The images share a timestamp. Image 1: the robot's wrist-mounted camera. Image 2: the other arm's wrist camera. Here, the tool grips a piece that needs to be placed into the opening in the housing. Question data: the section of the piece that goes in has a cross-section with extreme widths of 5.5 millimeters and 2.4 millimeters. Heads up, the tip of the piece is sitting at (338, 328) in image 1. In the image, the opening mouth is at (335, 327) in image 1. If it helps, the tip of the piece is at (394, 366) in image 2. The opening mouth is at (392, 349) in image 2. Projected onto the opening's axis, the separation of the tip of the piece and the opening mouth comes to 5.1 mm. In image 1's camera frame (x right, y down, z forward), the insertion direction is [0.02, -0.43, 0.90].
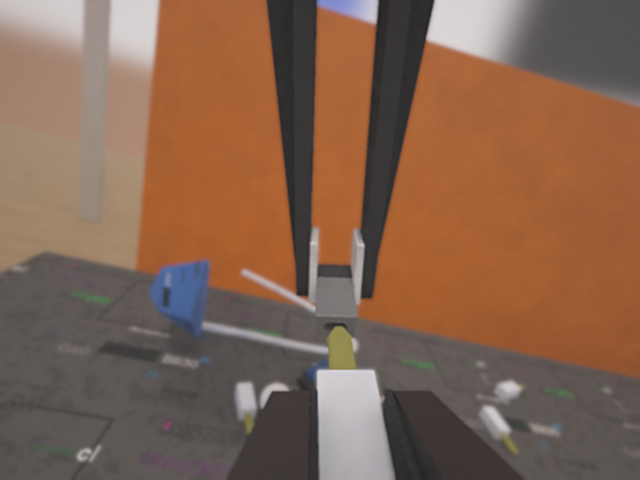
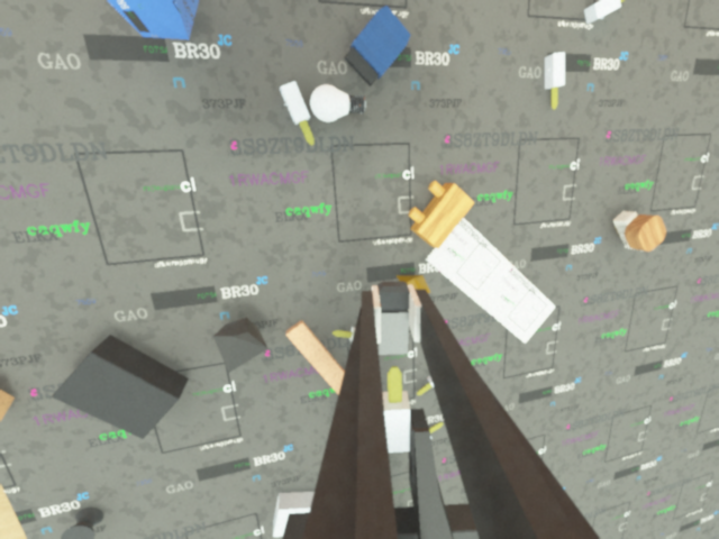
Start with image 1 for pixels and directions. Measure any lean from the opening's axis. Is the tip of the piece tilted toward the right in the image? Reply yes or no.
no
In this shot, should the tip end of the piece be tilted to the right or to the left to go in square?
It should be tilted to the right.
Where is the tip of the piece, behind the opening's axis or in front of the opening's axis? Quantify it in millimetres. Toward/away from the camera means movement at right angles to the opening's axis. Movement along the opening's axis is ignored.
in front, 4 mm
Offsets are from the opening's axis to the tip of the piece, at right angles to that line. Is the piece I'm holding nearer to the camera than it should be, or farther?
It's nearer than it should be.
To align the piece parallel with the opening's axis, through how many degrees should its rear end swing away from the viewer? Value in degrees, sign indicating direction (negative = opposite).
-1.3
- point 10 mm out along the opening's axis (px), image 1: (336, 357)
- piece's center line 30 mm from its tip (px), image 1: (351, 461)
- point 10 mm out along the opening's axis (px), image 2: (392, 370)
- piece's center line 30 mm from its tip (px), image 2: (395, 425)
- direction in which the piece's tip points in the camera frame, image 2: [-0.04, -0.91, -0.40]
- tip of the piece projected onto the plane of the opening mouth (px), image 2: (394, 355)
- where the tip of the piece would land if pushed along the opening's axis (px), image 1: (338, 314)
